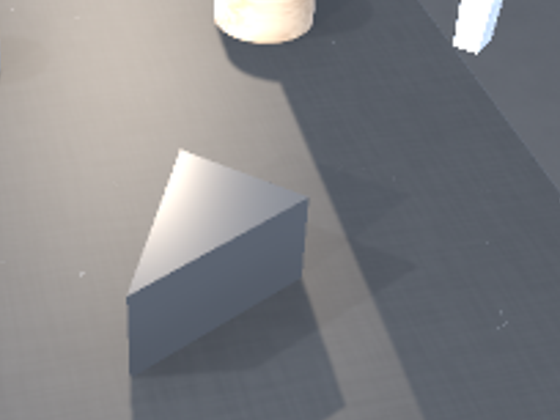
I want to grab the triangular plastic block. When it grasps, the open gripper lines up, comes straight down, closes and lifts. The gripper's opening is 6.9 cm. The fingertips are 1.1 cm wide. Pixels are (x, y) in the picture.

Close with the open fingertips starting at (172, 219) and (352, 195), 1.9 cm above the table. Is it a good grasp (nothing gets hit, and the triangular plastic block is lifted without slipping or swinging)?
No.
